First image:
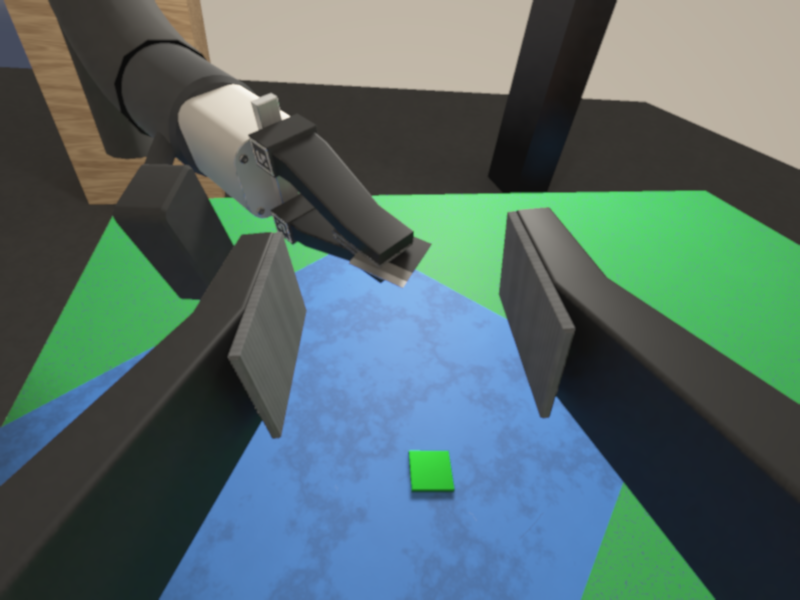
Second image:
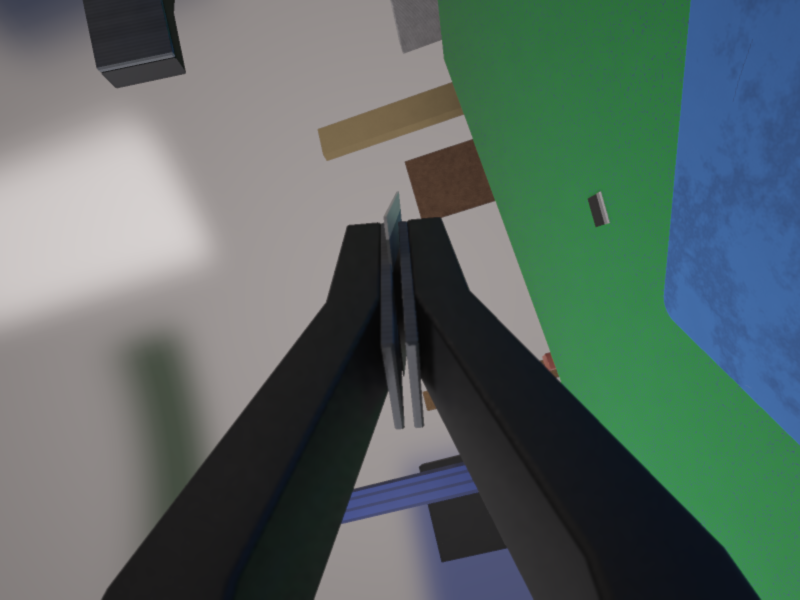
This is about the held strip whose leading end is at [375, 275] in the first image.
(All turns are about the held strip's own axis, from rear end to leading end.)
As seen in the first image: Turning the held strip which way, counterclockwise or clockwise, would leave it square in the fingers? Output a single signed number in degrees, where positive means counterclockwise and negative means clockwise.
5
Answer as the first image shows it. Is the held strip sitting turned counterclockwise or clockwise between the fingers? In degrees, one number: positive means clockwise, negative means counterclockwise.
5
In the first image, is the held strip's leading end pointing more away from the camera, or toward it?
toward
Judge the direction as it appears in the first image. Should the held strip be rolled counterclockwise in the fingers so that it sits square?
yes
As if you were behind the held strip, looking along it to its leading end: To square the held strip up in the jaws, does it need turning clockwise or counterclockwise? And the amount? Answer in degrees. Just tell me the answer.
clockwise, 5°
